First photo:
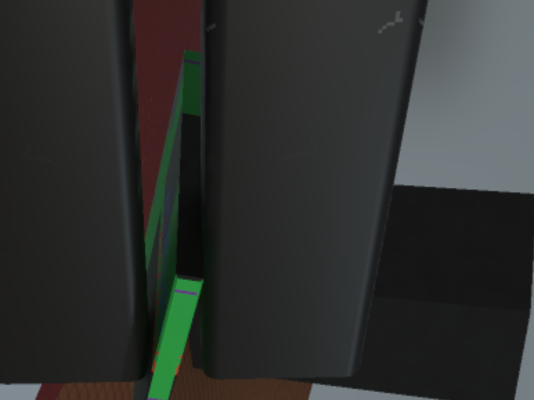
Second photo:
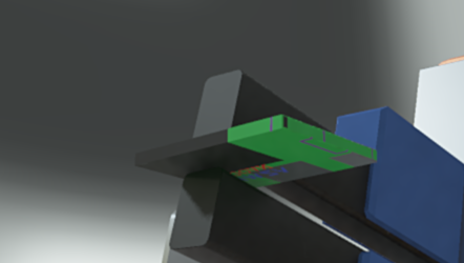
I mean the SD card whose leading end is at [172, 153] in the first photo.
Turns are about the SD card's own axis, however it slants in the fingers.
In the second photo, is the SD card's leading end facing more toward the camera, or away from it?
toward

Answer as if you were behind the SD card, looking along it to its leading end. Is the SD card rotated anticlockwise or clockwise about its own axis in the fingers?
clockwise

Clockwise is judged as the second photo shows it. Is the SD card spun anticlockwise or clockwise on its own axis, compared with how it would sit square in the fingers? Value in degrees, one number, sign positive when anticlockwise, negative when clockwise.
11
